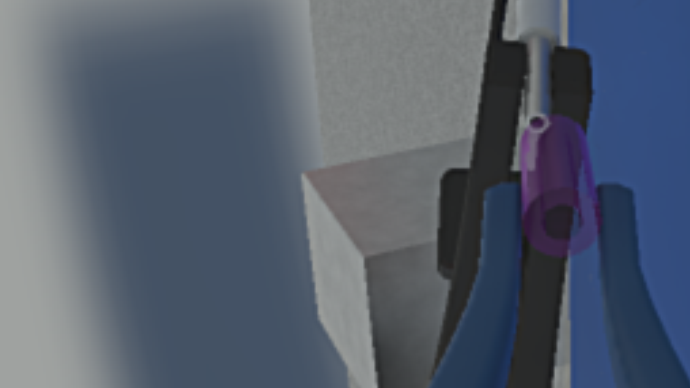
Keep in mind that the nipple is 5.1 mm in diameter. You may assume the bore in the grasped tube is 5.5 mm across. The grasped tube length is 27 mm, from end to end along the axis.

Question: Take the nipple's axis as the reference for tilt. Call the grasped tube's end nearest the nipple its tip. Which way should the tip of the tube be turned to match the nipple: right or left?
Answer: Right
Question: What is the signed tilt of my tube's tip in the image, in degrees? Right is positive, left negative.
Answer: -2°
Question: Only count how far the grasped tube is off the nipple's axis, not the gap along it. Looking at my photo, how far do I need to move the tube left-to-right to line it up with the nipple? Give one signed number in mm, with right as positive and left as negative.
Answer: -2.7 mm
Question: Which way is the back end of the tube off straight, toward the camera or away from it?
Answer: Toward the camera, by 13°.
